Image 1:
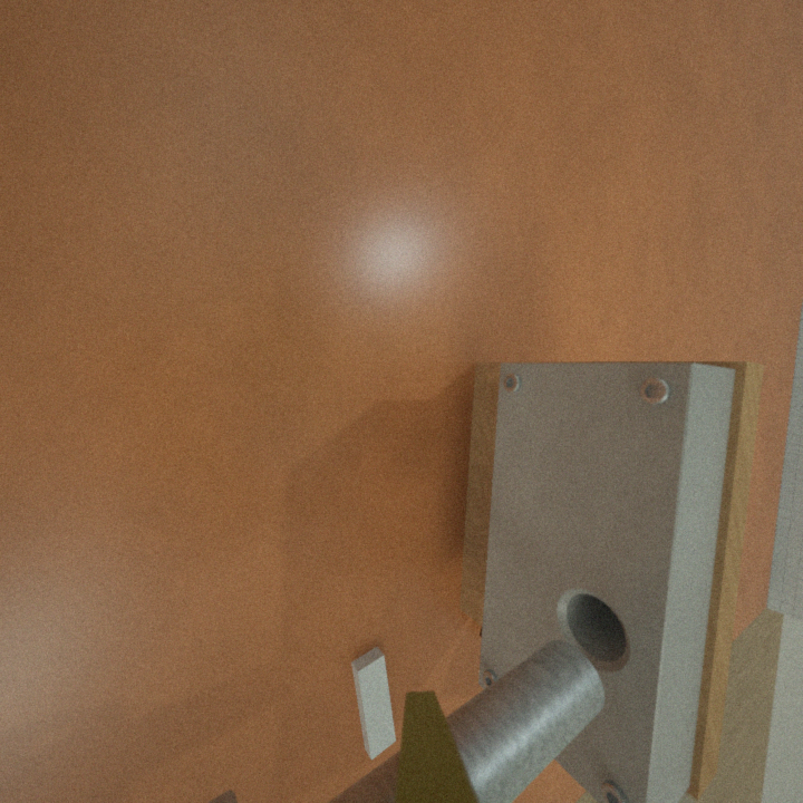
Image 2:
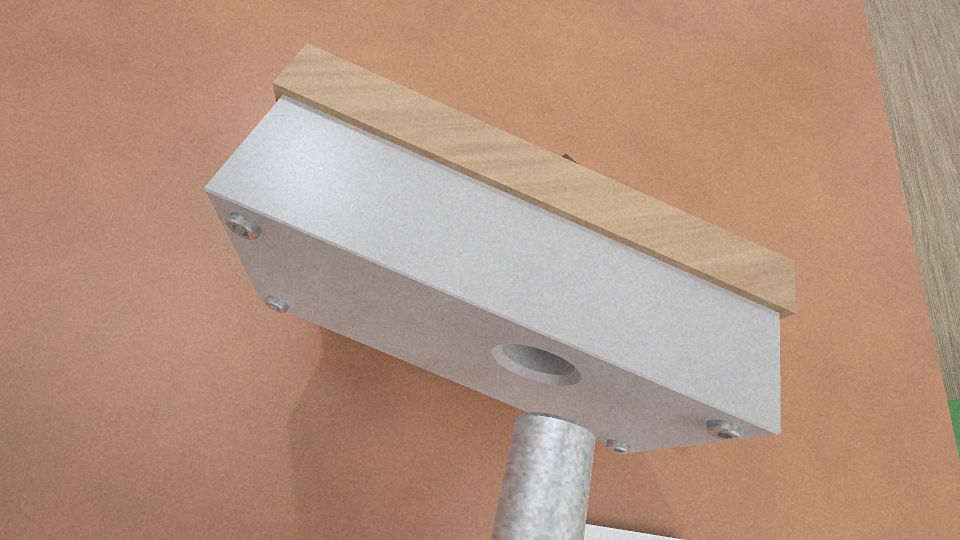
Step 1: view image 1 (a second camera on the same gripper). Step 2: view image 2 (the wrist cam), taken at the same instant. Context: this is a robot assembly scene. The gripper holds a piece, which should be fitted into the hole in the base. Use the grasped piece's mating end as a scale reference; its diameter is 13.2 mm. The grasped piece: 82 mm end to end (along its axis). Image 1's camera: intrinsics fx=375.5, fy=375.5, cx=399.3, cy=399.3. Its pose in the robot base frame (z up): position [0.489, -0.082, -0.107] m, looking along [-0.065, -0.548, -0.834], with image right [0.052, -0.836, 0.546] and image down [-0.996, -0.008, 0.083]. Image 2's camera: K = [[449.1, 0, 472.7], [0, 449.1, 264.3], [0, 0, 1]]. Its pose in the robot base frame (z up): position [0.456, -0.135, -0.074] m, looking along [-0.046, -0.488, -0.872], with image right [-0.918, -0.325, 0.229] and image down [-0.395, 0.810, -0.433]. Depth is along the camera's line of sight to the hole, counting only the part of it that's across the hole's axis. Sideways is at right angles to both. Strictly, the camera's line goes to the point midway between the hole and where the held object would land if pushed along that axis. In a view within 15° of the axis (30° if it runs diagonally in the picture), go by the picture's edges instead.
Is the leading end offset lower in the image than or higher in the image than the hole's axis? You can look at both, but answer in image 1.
lower
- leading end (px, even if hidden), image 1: (573, 674)
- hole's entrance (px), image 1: (590, 628)
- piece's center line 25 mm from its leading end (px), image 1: (490, 745)
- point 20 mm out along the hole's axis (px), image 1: (532, 662)
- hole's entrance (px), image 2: (535, 365)
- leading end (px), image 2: (555, 424)
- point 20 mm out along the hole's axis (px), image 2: (502, 482)
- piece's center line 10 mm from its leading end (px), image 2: (544, 489)
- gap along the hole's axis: 9.0 mm
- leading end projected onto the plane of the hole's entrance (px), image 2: (567, 374)
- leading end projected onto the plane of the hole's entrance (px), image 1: (597, 658)
